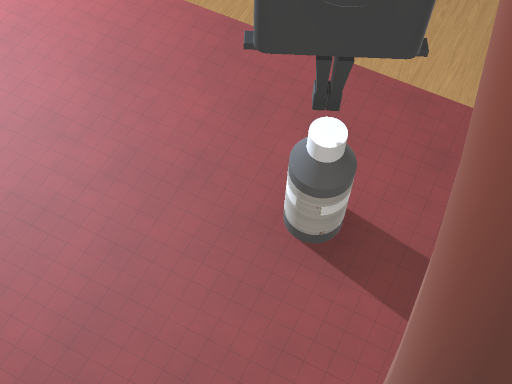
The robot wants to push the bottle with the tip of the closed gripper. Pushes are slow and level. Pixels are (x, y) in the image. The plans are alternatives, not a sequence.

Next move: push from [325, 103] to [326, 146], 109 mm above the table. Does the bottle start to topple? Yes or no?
Yes

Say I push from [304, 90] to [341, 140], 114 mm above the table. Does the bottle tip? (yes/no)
yes
